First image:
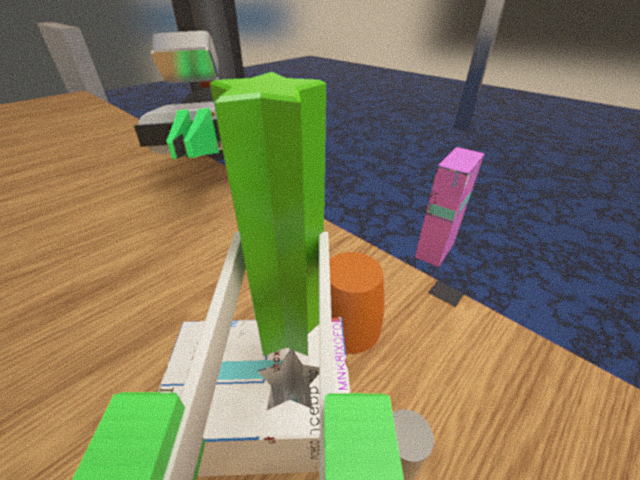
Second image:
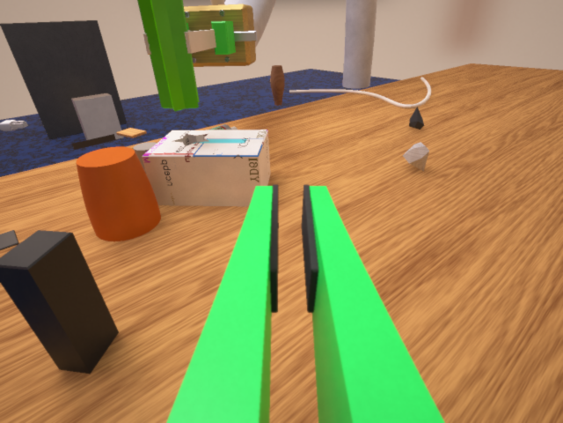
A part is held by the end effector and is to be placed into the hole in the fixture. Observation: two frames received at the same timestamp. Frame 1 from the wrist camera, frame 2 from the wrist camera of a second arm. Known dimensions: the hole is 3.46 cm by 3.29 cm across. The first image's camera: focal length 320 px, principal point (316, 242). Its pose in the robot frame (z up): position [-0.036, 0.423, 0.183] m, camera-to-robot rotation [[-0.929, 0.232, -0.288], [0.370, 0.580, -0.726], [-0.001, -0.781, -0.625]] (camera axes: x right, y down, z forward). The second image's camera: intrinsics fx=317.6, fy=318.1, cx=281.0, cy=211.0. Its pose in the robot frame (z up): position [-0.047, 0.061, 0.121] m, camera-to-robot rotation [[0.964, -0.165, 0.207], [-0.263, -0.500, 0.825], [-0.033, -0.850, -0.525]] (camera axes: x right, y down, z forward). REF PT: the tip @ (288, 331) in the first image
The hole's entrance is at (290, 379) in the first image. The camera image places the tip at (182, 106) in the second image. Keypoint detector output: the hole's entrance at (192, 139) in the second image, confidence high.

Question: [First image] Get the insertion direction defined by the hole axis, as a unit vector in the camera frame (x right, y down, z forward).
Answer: [0.00, 0.78, 0.62]
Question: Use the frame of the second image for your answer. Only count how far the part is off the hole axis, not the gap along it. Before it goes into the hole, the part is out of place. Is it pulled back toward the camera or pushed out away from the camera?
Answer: Pulled back
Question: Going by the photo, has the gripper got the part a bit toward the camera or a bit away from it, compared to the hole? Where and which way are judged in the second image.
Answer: A bit toward the camera, 6 mm.
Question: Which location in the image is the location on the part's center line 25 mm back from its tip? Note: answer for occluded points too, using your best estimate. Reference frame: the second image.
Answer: (176, 73)
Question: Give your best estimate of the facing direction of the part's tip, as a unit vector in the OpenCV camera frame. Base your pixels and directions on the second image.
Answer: [0.03, 0.85, 0.53]
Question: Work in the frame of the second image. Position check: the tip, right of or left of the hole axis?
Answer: left
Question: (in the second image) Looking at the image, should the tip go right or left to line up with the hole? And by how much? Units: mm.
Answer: 3 mm right
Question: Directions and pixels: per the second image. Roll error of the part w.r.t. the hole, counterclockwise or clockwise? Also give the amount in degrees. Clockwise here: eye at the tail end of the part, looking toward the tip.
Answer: 2 degrees clockwise
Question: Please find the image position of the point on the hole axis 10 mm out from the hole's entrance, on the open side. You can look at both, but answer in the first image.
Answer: (289, 368)
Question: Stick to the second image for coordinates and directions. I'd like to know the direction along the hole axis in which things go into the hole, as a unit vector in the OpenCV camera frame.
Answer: [0.03, 0.85, 0.53]
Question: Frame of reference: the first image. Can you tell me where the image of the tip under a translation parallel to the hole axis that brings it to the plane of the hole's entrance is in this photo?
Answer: (291, 366)
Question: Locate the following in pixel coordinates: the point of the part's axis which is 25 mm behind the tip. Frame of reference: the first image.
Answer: (284, 294)
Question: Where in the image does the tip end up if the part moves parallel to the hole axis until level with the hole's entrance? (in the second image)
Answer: (189, 141)
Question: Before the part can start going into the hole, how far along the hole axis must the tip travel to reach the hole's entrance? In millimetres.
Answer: 29 mm
